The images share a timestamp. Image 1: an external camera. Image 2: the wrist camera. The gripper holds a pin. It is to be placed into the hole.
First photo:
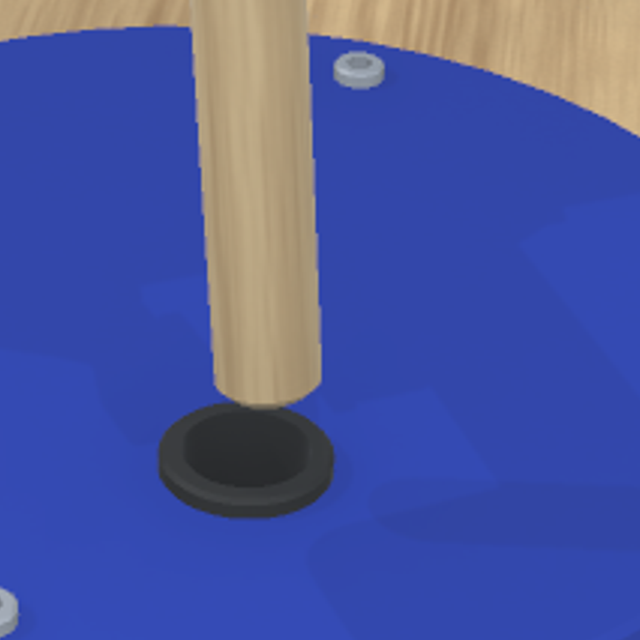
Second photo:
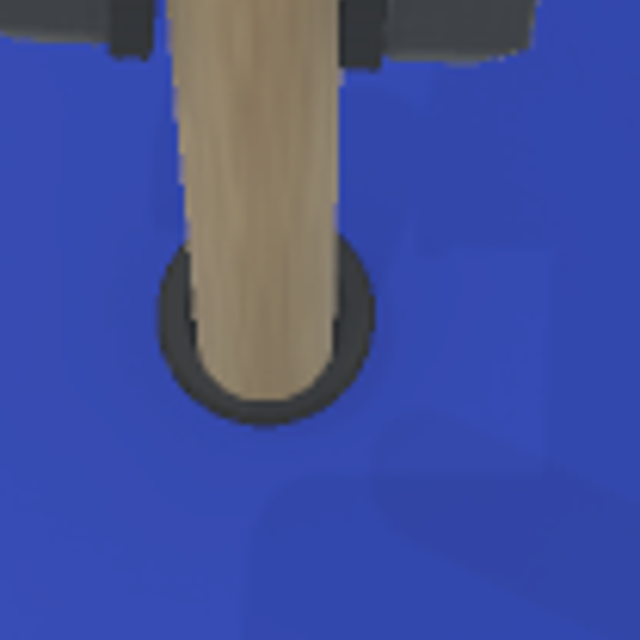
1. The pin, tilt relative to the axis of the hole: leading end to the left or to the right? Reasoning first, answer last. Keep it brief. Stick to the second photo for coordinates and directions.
Leading end at (265, 341)
30 mm back along its center line: (258, 128)
If it were straight, that would be at (280, 201)
The difference has a component of 23.5 px to the left
At about 19.96 px/mm, that's 23.5 / 19.96 = 1.2 mm
Its upper end leans asin(1.2 / 30) = 2° that way, so its leading end points to the right
Answer: right
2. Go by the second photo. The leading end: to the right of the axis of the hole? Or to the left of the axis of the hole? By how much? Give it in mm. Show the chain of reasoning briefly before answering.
Leading end at (265, 341), hole at (266, 310)
Gap along the axis ≈ 8.4 mm
Pushed straight in, it lands at (262, 372)
Its miss has a component of 2.9 px to the left
Scale that way ≈ 15.9 px/mm
Offset = 2.9 / 15.9 = 0.2 mm
Answer: left, 0.2 mm
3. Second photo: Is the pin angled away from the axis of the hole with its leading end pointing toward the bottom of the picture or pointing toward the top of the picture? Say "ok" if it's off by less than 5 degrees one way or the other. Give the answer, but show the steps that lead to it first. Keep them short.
Leading end at (265, 341)
30 mm back along its center line: (258, 128)
If it were straight, that would be at (280, 201)
The difference has a component of 74.6 px toward the top of the picture
At about 19.25 px/mm, that's 74.6 / 19.25 = 3.9 mm
Its upper end leans asin(3.9 / 30) = 7° that way, so its leading end points toward the bottom of the picture
Answer: down
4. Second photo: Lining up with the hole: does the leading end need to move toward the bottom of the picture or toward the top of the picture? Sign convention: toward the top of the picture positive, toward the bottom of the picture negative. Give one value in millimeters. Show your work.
Leading end at (265, 341), hole at (266, 310)
Gap along the axis ≈ 8.4 mm
Pushed straight in, it lands at (262, 372)
Its miss has a component of 61.7 px toward the bottom of the picture
Scale that way ≈ 15.75 px/mm
Offset = 61.7 / 15.75 = 3.9 mm
Answer: 3.9
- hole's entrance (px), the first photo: (246, 448)
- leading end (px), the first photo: (268, 387)
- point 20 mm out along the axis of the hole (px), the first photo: (256, 229)
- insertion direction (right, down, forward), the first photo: [-0.01, 0.76, 0.65]
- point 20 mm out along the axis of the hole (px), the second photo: (275, 224)
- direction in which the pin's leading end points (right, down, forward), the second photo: [-0.03, 0.52, 0.85]
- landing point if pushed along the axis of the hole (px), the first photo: (264, 477)
